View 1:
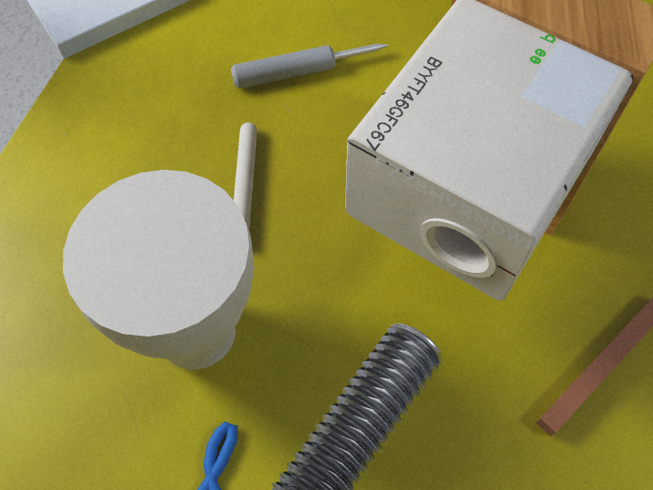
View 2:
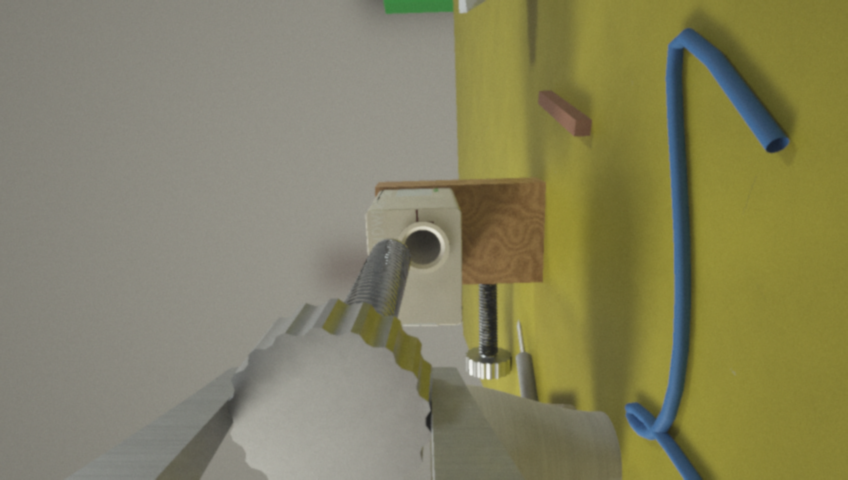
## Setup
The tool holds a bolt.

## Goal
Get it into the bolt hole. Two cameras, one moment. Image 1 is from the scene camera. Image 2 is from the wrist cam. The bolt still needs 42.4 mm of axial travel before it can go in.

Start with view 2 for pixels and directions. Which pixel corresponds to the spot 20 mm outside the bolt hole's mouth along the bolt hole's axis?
[422, 258]
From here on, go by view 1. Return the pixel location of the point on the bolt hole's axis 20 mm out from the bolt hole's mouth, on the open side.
[428, 293]
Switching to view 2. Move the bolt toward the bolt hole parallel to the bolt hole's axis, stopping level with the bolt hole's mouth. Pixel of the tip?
[396, 236]
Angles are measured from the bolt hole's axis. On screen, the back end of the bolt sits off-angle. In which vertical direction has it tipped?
Down
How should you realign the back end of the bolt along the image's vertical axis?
Tilt it up
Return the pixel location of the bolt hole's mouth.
[422, 248]
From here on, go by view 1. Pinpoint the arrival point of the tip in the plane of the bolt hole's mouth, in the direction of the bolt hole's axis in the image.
[482, 241]
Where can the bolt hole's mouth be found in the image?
[456, 249]
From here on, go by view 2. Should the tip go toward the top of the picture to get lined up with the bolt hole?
no
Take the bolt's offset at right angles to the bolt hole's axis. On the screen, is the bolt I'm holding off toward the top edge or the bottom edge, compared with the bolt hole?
top
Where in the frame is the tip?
[390, 257]
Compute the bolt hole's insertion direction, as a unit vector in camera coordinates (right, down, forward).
[0.00, -0.24, 0.97]
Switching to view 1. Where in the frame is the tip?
[416, 343]
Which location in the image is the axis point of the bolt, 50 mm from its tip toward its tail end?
[320, 477]
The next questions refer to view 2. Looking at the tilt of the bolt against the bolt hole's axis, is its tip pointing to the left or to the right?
right
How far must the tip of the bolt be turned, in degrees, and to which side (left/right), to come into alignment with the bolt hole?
3 degrees, left
